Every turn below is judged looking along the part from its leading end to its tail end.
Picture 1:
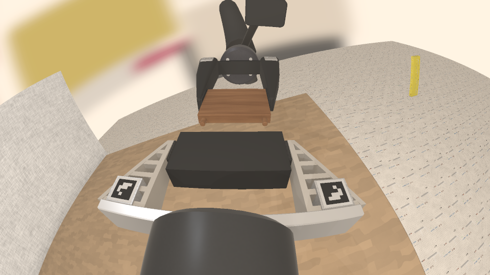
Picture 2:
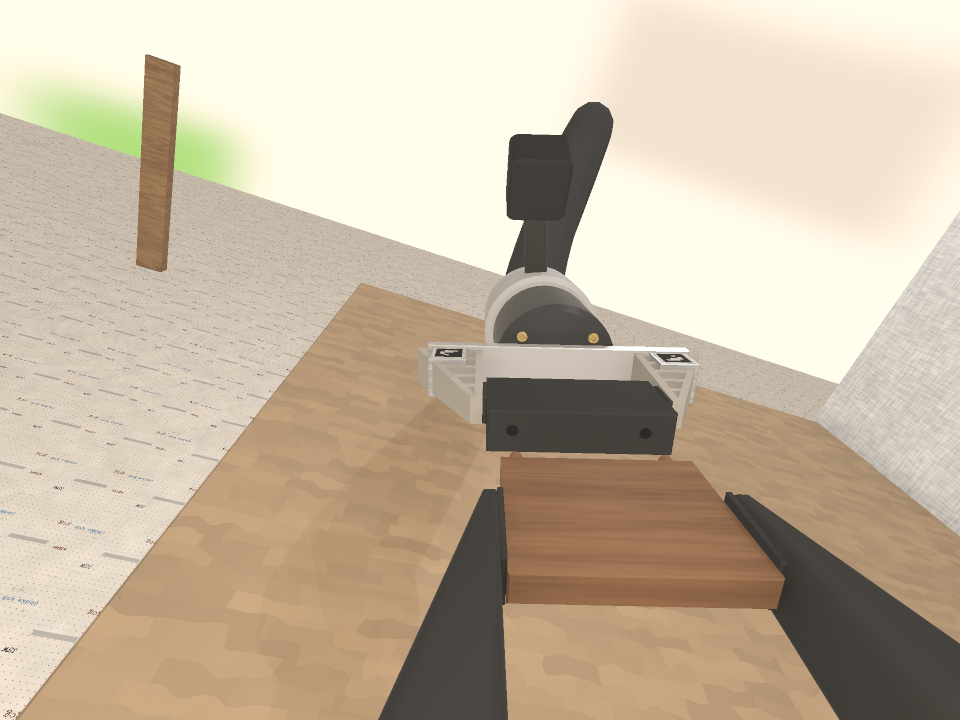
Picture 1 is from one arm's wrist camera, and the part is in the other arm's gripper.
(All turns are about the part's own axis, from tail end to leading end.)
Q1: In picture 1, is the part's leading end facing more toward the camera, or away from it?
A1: Toward

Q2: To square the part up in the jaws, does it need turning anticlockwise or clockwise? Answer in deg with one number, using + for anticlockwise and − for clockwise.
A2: 0

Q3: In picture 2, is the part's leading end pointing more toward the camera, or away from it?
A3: Away
